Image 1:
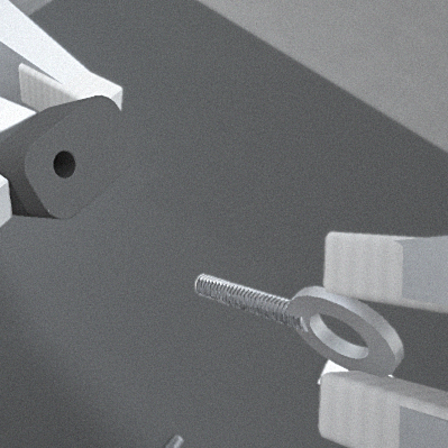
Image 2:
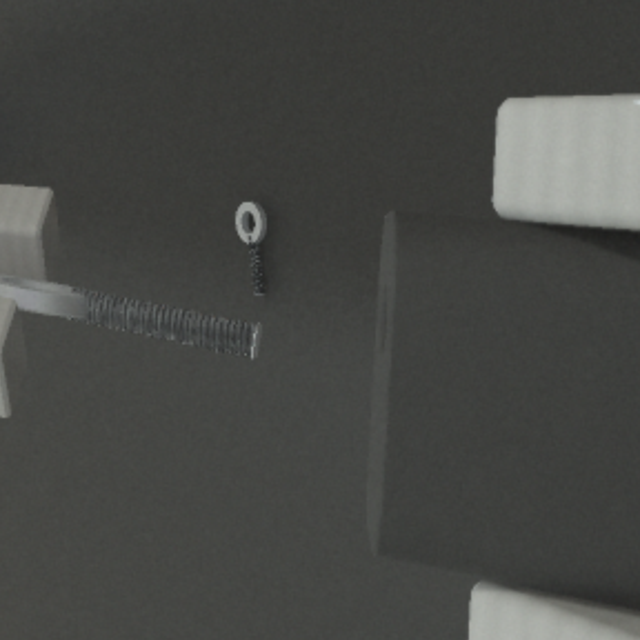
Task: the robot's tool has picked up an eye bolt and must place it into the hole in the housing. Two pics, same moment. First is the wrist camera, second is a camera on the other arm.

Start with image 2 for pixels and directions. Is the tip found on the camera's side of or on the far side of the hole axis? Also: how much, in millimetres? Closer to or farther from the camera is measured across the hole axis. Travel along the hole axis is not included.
32.0 mm to the far side

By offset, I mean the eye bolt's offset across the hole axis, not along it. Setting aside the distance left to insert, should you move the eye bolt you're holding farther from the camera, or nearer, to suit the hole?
Nearer

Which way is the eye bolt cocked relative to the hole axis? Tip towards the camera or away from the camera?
towards

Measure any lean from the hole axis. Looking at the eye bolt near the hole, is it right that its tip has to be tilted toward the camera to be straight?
No

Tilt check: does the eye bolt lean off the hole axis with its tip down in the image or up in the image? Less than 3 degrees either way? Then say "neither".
down

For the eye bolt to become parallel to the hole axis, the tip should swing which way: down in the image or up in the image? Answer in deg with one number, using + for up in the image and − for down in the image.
4

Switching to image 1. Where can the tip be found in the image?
(201, 284)

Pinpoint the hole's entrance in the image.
(65, 164)

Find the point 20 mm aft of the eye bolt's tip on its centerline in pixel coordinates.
(308, 319)

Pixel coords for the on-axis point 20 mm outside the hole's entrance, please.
(143, 158)

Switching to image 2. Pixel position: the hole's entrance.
(383, 318)

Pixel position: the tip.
(257, 341)

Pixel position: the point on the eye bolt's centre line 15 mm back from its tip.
(116, 312)

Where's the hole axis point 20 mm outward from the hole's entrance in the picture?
(115, 286)

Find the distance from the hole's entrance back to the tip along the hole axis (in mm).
9.7

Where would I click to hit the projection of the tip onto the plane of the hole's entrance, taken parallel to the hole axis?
(360, 355)

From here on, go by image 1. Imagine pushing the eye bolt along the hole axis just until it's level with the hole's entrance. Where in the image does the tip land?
(162, 276)

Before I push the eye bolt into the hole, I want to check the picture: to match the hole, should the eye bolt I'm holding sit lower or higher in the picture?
higher

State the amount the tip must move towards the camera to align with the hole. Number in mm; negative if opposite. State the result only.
25.3

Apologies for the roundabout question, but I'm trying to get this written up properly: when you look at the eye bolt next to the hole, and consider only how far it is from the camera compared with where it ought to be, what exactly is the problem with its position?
It's too far from the camera
